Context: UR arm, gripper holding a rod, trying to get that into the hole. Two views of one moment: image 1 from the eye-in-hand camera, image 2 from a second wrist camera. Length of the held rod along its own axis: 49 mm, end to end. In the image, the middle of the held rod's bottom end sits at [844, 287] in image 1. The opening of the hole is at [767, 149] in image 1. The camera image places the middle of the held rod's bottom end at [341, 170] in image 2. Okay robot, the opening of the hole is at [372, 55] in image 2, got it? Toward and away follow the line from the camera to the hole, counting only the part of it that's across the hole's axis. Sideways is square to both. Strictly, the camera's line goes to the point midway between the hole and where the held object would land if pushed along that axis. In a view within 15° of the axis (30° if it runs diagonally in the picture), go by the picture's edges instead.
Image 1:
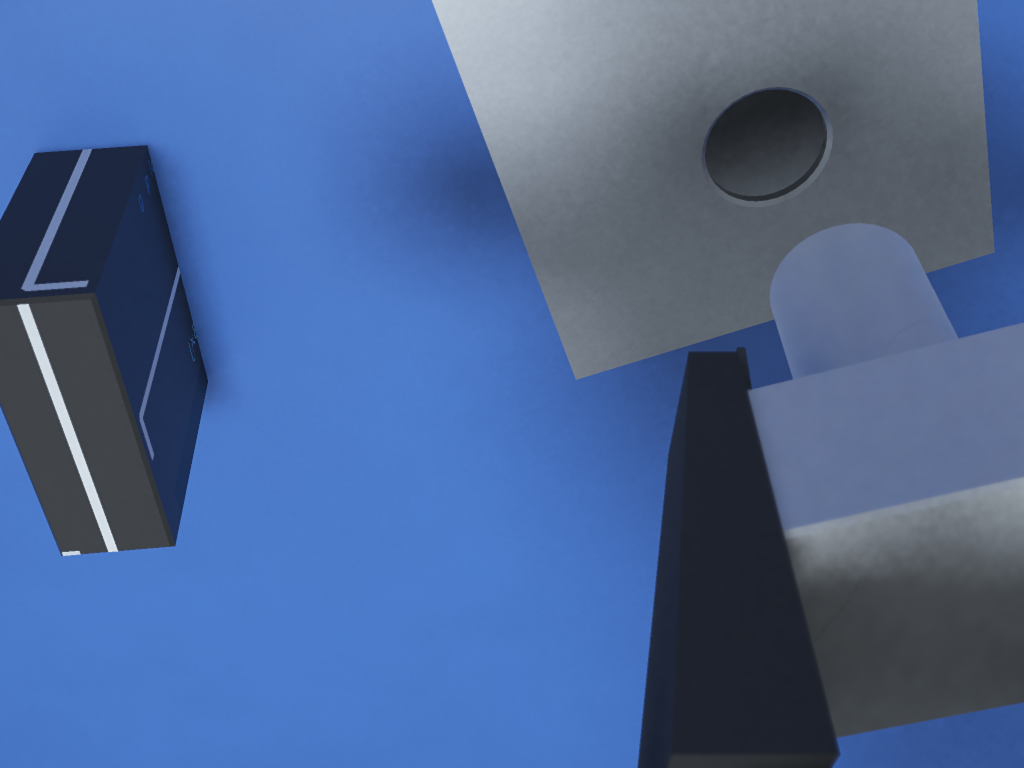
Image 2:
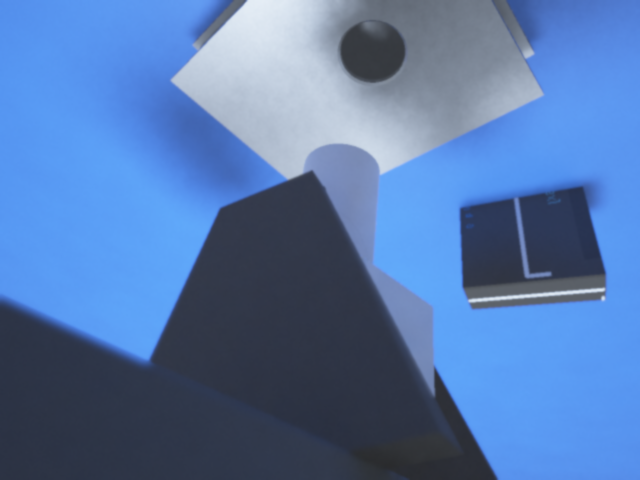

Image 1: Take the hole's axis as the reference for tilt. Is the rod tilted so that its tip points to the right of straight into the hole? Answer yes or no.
yes
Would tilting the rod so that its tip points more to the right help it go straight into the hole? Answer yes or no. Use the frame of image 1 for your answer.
no
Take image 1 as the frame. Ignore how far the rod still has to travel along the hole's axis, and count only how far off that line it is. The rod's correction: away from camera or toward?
Away from the camera.
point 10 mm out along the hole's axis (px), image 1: [784, 182]
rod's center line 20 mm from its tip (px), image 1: [888, 396]
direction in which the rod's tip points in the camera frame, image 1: [-0.01, -0.63, 0.78]
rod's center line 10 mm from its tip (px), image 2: [337, 206]
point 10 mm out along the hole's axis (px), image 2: [368, 76]
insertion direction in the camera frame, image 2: [0.16, -0.80, 0.58]
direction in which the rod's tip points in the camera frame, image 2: [0.13, -0.84, 0.53]
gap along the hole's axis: 42.3 mm
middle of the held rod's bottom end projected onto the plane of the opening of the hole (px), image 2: [360, 66]
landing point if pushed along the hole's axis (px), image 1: [756, 124]
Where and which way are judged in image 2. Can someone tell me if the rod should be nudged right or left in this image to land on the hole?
It should be nudged right.
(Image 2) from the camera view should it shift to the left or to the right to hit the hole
to the right
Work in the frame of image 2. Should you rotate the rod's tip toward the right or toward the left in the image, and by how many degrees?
Toward the right, 2°
